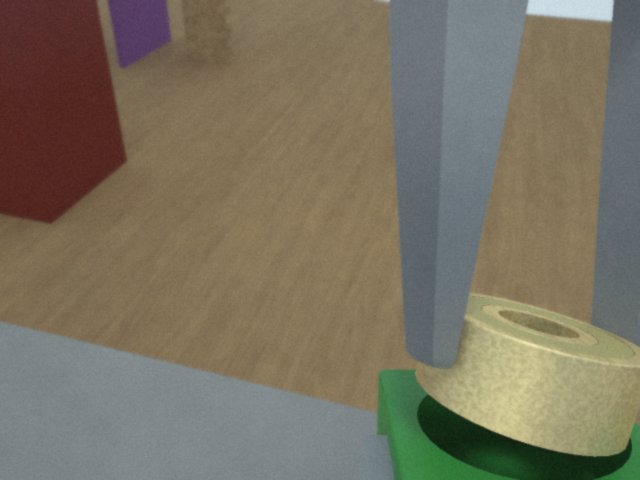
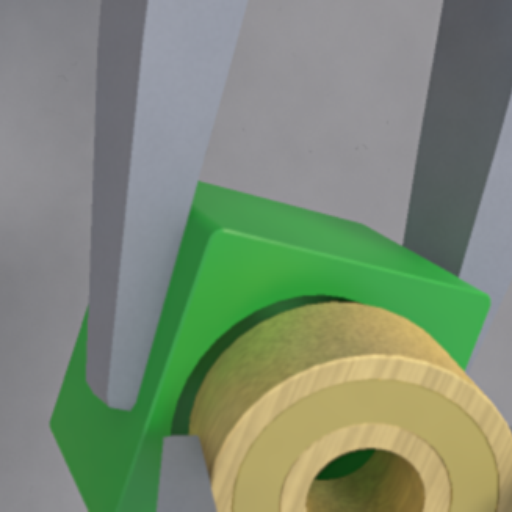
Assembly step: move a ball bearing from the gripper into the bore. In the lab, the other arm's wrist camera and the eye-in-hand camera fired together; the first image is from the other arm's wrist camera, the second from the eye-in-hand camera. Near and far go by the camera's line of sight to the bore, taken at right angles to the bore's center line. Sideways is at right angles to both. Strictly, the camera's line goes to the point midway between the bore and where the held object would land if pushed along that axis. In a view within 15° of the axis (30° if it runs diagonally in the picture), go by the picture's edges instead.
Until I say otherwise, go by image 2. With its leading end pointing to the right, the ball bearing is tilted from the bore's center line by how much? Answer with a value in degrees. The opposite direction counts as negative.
10

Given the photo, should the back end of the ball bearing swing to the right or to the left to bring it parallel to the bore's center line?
right

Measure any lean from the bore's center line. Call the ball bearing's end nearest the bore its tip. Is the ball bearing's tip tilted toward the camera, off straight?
No.

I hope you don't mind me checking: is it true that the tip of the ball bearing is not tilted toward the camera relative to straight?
Yes
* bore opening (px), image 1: (519, 422)
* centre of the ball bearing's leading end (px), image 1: (515, 401)
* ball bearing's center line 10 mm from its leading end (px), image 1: (529, 354)
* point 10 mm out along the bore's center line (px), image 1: (522, 377)
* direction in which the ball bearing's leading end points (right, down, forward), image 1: [-0.22, 0.97, 0.13]
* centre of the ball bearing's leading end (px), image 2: (328, 433)
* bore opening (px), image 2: (297, 422)
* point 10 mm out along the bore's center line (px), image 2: (331, 458)
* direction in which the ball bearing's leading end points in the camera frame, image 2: [-0.01, -0.23, 0.97]
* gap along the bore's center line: 5.6 mm
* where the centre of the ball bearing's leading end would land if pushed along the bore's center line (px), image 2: (309, 414)
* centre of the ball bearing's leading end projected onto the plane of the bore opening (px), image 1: (514, 426)
